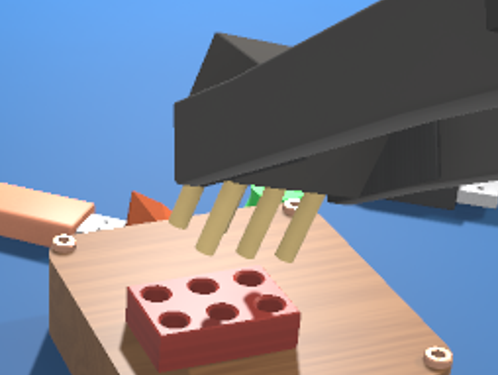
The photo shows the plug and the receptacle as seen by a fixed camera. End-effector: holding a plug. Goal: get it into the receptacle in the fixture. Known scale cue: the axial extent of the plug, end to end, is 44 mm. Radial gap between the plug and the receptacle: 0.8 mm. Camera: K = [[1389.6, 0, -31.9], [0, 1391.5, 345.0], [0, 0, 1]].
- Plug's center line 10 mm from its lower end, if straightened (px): (234, 203)
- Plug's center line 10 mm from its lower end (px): (248, 203)
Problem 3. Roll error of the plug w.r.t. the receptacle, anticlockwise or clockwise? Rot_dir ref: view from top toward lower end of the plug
Anticlockwise
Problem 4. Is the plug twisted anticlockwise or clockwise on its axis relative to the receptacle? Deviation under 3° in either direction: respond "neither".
Anticlockwise
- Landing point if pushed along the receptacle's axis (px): (226, 292)
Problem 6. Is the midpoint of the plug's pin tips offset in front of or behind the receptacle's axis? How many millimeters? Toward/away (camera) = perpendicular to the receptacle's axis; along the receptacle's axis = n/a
3 mm behind
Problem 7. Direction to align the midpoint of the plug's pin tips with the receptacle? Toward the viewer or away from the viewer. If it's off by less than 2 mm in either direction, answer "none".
Toward
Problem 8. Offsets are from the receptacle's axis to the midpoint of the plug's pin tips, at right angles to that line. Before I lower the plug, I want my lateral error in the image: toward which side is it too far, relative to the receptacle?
The right.
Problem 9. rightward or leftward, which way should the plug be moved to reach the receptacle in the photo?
leftward
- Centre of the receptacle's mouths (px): (212, 298)
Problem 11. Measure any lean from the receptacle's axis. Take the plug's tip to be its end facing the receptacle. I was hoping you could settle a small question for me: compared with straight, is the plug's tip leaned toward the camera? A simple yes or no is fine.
Yes
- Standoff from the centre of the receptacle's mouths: 14 mm
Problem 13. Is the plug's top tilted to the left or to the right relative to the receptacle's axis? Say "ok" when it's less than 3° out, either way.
Right
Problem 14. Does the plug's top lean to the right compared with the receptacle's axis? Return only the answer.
Yes
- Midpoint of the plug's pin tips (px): (231, 241)
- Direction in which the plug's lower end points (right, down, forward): [-0.31, 0.83, 0.47]
